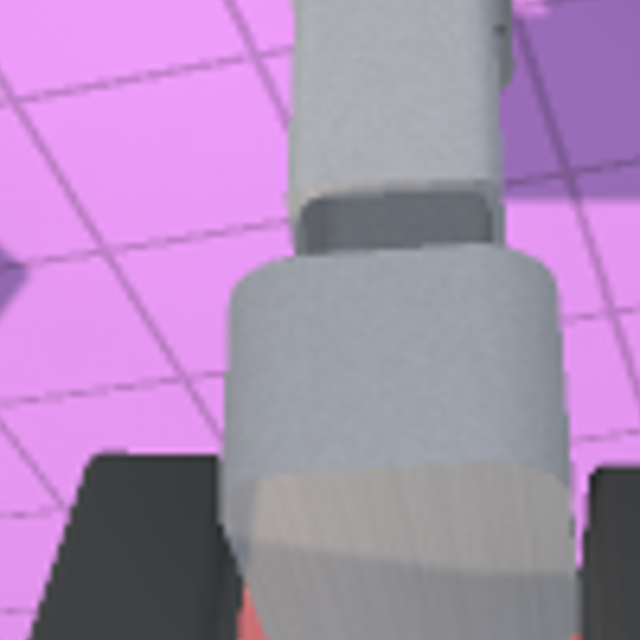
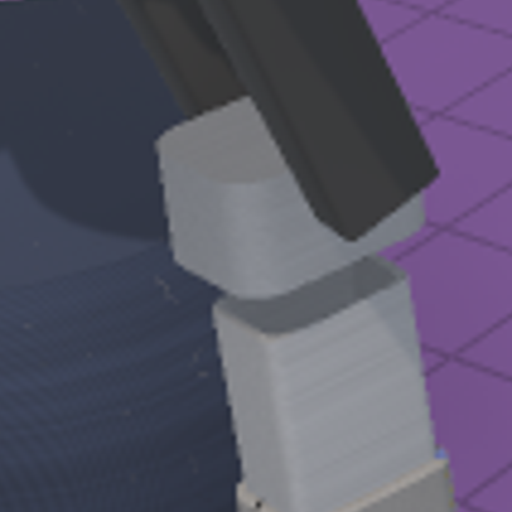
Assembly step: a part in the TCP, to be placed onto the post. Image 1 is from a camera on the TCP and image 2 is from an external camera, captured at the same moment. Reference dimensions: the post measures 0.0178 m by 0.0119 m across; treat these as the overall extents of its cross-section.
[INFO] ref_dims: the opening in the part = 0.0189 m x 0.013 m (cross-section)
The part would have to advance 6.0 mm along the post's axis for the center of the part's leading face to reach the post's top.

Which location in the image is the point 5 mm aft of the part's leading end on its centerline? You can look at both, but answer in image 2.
(294, 195)
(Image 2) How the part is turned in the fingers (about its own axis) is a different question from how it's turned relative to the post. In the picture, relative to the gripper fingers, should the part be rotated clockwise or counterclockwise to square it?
It should be rotated clockwise.
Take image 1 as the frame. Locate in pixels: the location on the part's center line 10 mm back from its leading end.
(408, 526)
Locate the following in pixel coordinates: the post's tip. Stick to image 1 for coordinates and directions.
(402, 279)
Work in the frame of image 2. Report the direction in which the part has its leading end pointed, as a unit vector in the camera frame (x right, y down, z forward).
[0.08, 0.93, 0.37]
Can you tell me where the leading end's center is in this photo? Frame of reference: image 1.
(406, 366)
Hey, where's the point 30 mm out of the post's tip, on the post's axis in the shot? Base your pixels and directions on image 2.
(264, 29)
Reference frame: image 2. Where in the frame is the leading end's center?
(300, 239)
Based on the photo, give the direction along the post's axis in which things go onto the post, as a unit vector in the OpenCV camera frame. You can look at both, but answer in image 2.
[0.10, 0.91, 0.40]
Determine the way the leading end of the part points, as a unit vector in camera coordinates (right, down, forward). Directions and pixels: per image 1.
[0.01, -0.74, 0.67]
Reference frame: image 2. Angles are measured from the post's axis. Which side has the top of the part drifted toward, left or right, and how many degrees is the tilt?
Right, 2°
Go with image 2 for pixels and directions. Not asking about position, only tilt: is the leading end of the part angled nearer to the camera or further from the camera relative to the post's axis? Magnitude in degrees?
1° nearer
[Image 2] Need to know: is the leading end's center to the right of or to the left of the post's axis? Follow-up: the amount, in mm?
0 mm
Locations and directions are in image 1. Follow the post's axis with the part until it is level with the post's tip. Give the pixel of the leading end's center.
(406, 279)
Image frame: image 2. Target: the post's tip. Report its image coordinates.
(309, 290)
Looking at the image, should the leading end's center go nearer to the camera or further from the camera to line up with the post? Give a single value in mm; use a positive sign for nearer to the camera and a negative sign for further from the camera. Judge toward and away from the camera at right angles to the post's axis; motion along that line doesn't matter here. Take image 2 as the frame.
0
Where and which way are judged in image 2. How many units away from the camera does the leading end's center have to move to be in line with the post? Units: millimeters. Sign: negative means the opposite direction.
0
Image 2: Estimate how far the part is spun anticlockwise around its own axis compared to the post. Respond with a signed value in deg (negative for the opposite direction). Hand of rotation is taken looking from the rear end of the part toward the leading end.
3
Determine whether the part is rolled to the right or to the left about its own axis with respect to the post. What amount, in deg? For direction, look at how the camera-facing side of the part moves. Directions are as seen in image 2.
3° right
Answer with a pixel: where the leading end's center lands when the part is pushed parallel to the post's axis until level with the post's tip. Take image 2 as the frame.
(309, 289)
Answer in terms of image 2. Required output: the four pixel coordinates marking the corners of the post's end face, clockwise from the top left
(205, 305), (350, 237), (414, 275), (267, 346)
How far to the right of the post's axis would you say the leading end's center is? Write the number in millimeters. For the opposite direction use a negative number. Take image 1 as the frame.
0
